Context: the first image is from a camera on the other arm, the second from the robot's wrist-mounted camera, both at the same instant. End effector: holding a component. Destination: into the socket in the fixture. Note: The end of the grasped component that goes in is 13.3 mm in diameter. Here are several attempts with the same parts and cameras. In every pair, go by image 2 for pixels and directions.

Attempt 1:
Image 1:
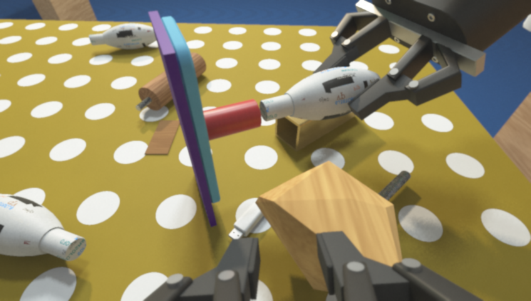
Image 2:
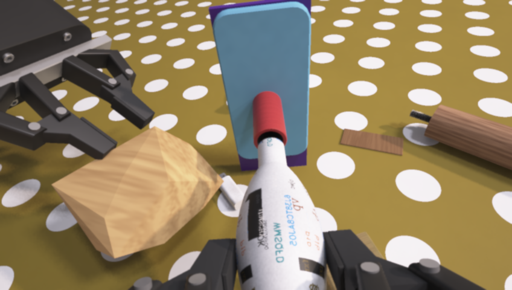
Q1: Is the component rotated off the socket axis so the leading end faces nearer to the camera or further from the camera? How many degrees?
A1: 0°
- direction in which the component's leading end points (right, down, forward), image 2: [-0.02, -0.68, 0.74]

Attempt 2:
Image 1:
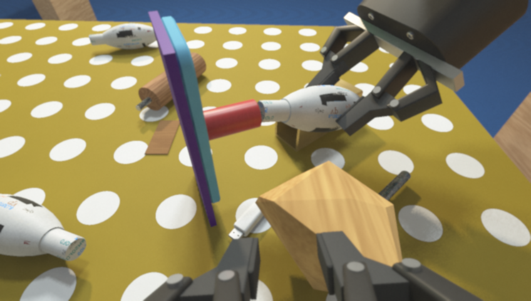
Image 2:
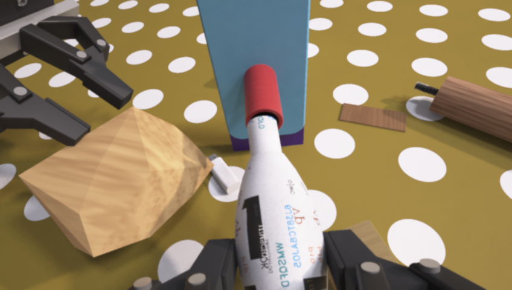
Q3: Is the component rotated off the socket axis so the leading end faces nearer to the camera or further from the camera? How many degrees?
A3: nearer, 15°
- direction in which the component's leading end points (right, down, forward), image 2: [-0.12, -0.89, 0.44]

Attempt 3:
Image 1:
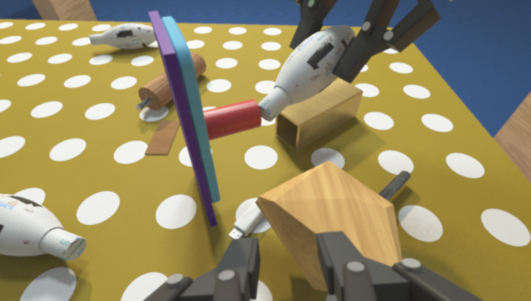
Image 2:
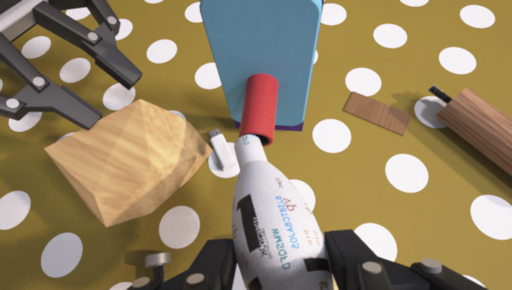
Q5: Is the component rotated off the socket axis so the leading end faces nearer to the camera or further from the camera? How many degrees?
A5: further, 21°
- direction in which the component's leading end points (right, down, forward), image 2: [-0.24, -0.71, 0.66]

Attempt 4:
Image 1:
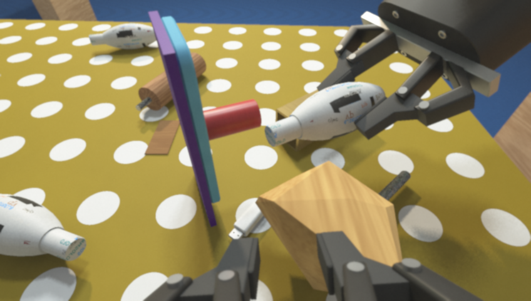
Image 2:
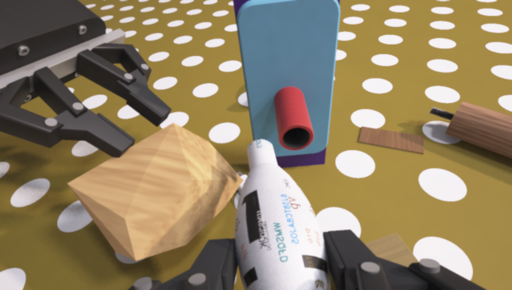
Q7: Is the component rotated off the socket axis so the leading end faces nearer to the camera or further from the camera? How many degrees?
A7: 0°
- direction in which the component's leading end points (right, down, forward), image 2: [-0.13, -0.66, 0.74]

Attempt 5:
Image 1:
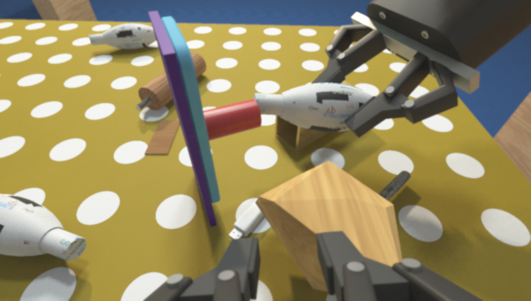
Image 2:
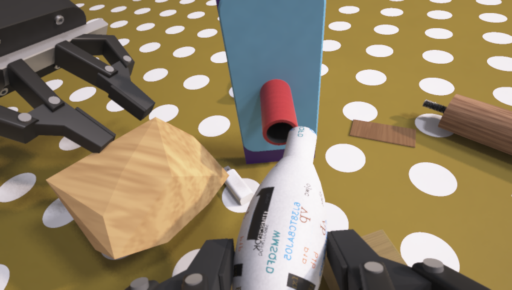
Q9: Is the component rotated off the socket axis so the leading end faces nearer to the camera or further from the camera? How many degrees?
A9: nearer, 6°
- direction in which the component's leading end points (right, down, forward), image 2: [0.24, -0.79, 0.57]
